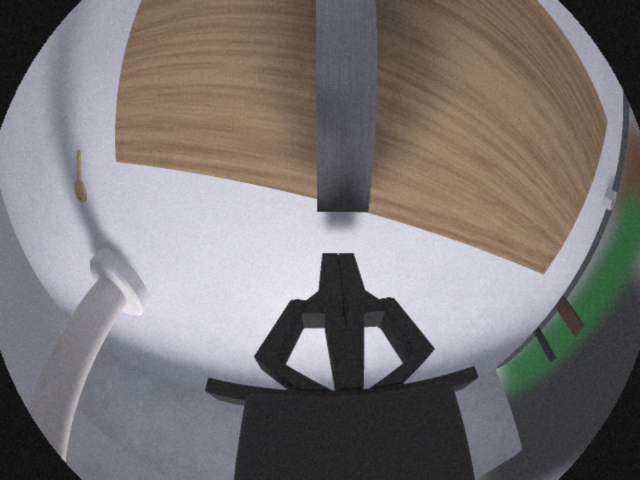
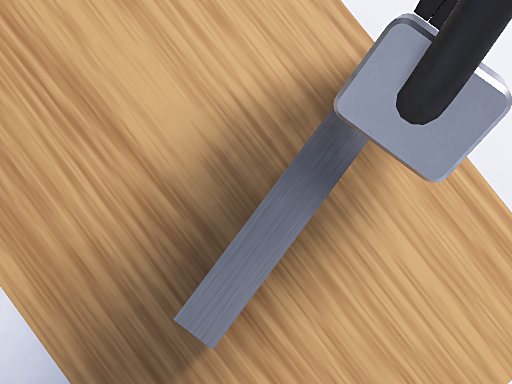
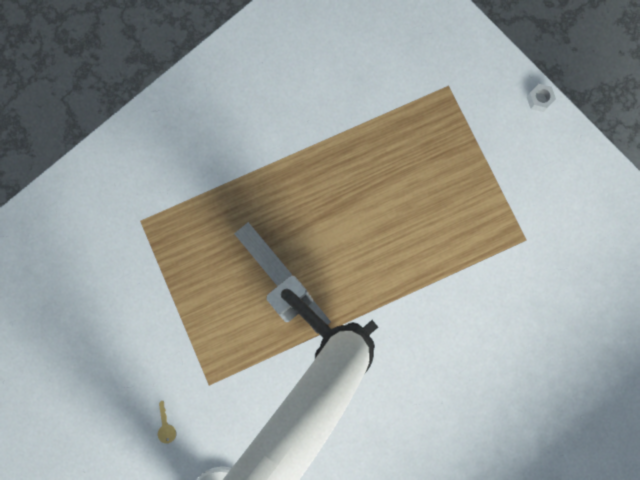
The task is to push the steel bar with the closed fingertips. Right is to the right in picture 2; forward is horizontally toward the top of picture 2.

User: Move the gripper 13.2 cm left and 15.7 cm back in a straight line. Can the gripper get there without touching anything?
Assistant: No
